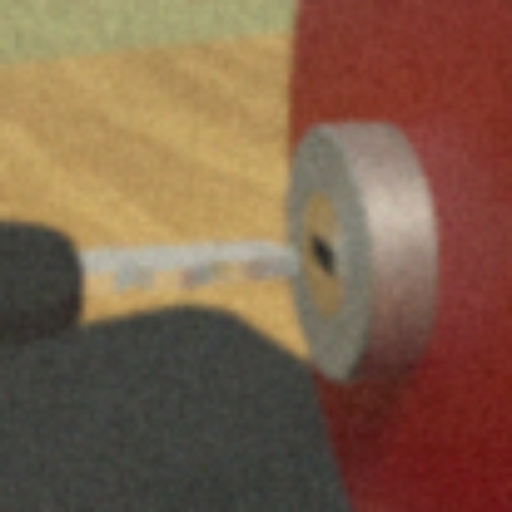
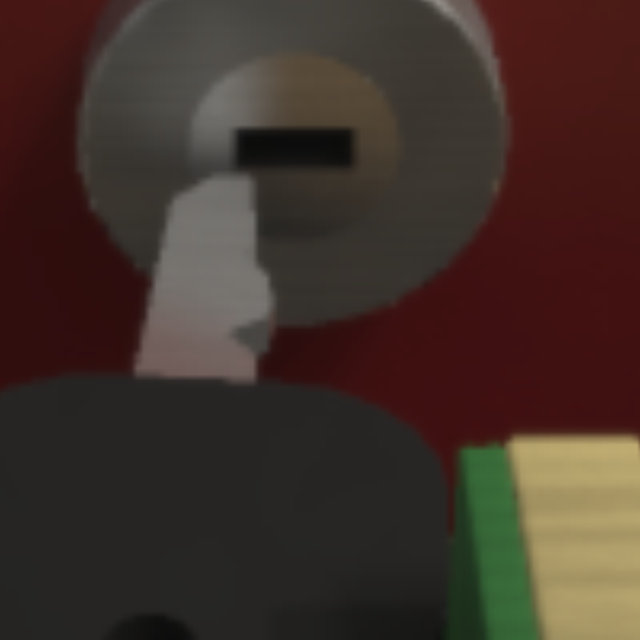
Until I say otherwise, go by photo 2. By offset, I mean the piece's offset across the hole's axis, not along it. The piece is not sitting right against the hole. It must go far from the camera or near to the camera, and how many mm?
Near to the camera, by 2 mm.
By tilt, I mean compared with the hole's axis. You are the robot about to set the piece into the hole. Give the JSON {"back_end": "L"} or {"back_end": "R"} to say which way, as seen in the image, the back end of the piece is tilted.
{"back_end": "L"}
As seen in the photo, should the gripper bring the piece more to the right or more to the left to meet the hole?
It should bring it more to the right.
